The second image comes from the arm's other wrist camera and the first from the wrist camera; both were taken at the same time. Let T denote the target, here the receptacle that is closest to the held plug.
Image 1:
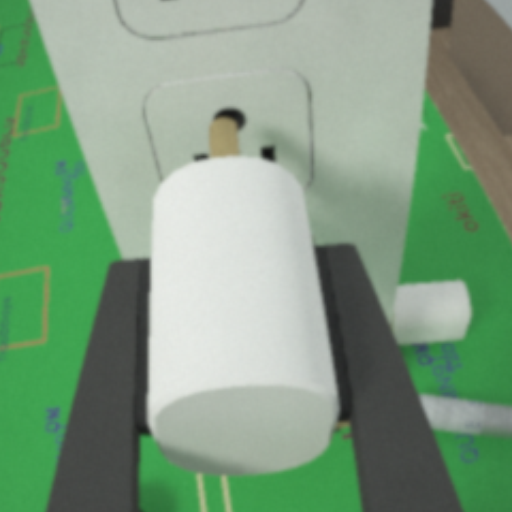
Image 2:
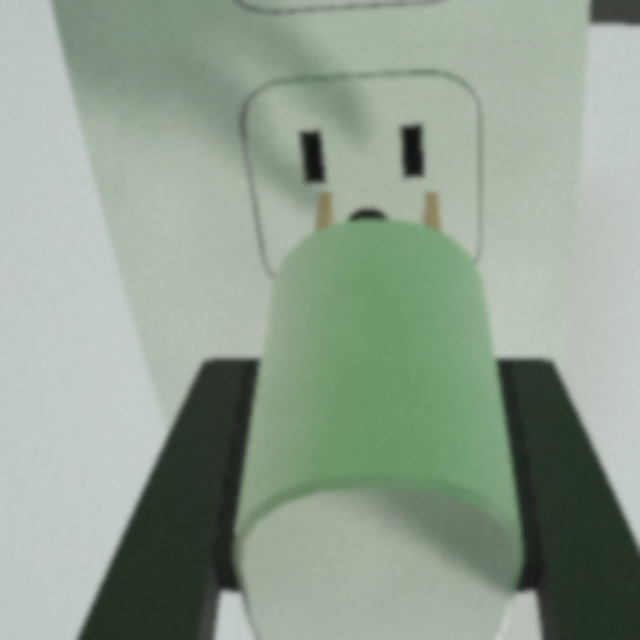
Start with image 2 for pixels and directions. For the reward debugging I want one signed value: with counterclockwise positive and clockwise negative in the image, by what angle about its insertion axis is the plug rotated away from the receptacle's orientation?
-4°
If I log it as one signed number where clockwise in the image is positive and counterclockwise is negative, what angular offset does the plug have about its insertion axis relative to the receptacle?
4°
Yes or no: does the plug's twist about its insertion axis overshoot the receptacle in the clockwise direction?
Yes
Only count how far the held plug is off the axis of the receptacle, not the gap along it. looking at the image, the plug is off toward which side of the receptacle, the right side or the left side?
the right side
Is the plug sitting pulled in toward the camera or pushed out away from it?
Pushed out away from the camera, 4.5 mm.
